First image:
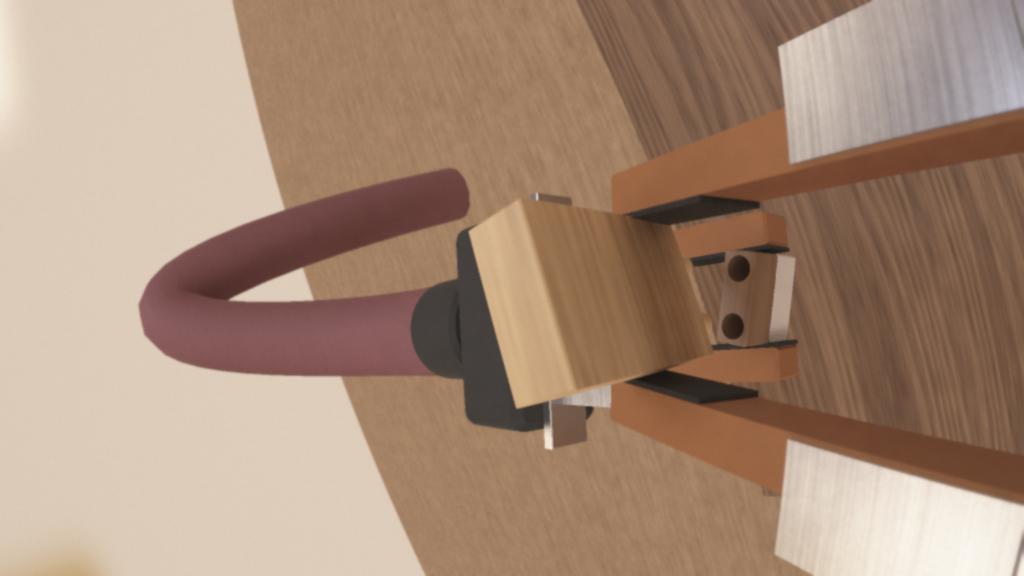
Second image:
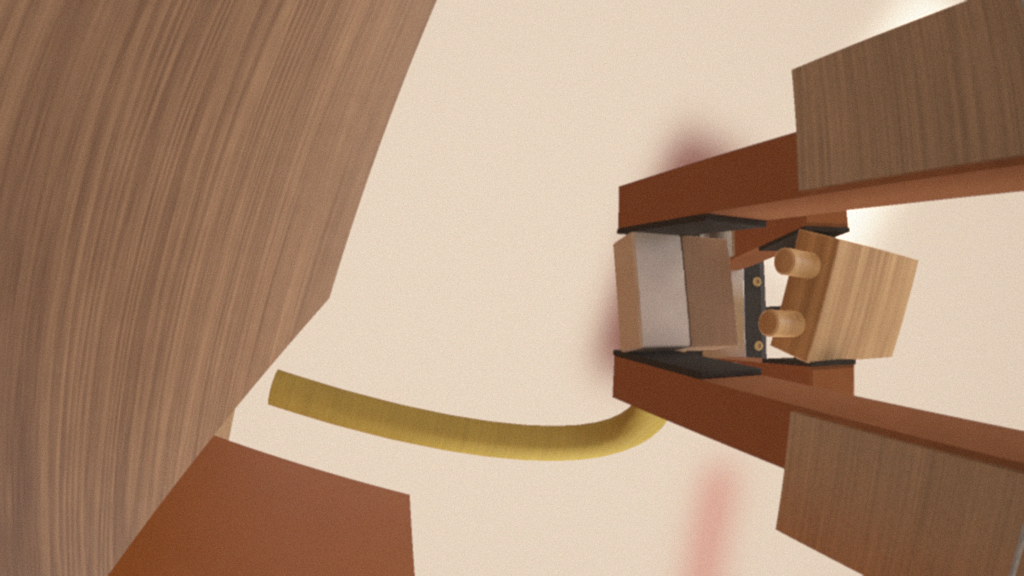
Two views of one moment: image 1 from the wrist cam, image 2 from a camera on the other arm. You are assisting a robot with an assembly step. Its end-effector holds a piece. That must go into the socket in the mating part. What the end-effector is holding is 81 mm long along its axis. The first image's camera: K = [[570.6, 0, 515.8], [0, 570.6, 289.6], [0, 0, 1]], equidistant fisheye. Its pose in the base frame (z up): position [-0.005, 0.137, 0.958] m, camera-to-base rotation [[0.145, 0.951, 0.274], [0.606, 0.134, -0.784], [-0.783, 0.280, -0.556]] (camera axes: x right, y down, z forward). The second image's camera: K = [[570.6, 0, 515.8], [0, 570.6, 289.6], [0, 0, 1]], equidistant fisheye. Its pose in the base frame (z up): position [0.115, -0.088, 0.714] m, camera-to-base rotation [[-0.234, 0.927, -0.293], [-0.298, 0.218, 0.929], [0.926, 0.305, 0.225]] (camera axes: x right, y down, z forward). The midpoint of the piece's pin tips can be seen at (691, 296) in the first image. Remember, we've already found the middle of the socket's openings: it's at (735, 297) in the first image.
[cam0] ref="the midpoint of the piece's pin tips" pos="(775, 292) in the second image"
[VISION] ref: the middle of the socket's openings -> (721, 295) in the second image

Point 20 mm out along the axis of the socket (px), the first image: (702, 298)
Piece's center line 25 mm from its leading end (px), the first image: (653, 297)
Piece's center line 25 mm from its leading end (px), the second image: (819, 296)
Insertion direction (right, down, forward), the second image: [-0.95, -0.03, -0.30]
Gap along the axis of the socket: 15.1 mm
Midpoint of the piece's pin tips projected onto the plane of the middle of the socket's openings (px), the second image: (737, 291)
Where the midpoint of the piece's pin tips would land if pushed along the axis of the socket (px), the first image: (717, 295)
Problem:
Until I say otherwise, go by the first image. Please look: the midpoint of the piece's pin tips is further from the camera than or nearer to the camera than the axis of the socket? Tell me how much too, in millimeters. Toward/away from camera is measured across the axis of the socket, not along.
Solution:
7.4 mm further
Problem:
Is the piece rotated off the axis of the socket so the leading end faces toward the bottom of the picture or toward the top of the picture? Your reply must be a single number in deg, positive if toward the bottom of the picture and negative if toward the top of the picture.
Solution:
-1
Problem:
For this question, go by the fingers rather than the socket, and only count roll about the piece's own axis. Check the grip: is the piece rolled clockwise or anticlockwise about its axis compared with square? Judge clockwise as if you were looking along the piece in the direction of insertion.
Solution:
Anticlockwise
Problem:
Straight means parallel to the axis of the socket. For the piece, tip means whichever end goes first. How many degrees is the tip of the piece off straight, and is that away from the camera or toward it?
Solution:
10°, away from the camera
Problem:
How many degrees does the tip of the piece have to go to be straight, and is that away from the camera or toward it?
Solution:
10°, toward the camera
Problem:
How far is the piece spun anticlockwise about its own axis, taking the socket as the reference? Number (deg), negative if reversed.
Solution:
27
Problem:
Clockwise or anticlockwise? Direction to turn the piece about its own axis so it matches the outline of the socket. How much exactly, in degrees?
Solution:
27° clockwise
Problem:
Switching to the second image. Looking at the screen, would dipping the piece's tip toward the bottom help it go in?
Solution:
Yes
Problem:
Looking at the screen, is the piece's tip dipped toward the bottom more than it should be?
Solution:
No
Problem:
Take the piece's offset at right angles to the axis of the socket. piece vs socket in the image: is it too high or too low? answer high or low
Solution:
high
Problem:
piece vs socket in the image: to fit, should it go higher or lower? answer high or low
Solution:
low
